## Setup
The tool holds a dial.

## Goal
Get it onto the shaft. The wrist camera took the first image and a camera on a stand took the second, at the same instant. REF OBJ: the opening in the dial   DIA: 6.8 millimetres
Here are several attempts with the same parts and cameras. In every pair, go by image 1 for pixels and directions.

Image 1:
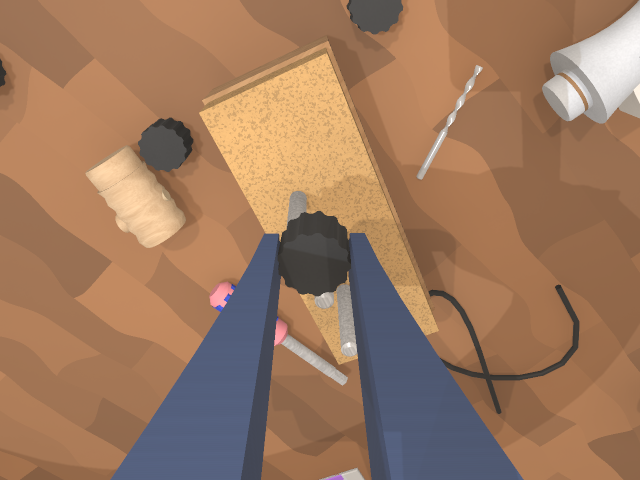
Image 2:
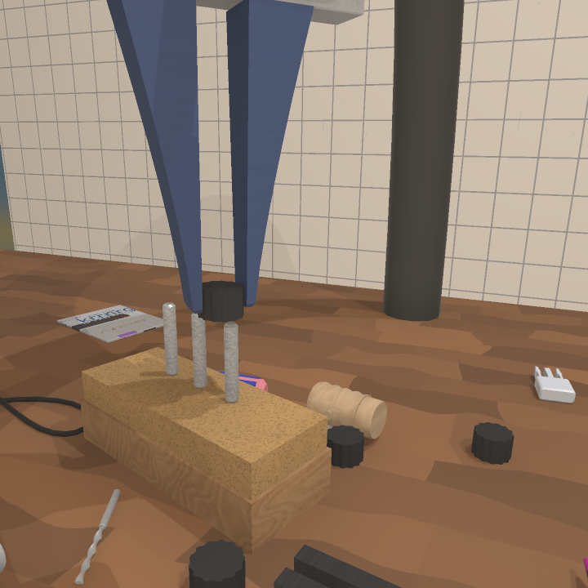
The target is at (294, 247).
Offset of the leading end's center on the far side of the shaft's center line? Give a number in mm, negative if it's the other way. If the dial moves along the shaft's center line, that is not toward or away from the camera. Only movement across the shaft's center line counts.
-5.4
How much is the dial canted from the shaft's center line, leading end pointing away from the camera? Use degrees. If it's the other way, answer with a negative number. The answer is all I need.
-1
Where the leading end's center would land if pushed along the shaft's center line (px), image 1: (315, 232)

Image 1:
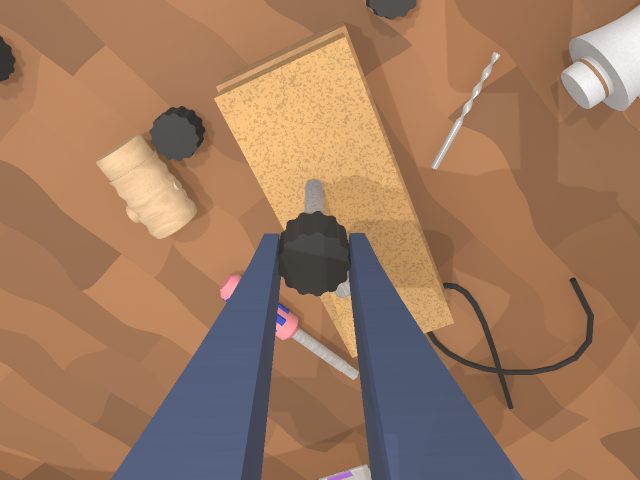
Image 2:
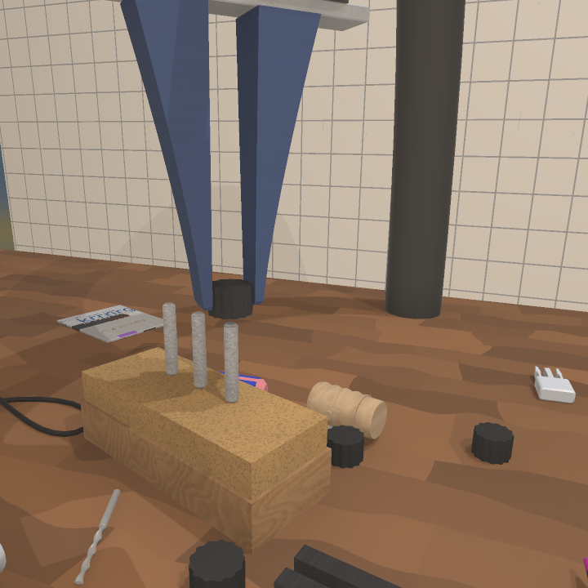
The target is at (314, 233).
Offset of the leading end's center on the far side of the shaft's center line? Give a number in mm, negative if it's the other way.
0.0
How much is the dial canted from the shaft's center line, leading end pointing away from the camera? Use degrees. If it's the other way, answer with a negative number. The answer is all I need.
0
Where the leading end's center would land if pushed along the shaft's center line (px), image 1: (314, 233)
